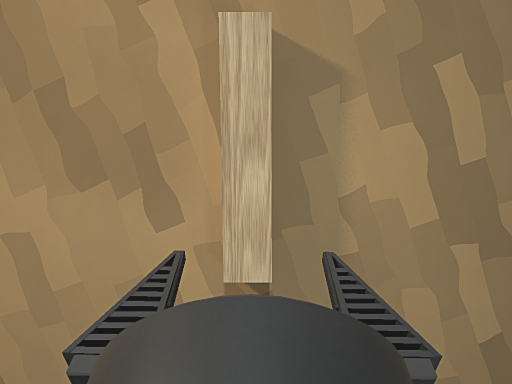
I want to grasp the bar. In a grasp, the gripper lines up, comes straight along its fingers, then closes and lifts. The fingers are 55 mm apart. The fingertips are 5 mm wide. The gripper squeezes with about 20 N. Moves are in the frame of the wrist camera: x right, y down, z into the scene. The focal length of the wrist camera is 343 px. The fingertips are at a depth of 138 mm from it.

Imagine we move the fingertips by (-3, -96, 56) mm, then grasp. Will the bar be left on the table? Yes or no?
No

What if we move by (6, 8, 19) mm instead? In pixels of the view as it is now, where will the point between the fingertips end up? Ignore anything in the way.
(267, 264)

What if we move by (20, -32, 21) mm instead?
(296, 177)

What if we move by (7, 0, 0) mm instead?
(272, 255)

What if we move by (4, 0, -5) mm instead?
(263, 258)

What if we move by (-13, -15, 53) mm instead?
(230, 210)

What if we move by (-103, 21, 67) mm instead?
(80, 269)

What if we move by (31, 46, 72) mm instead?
(305, 308)
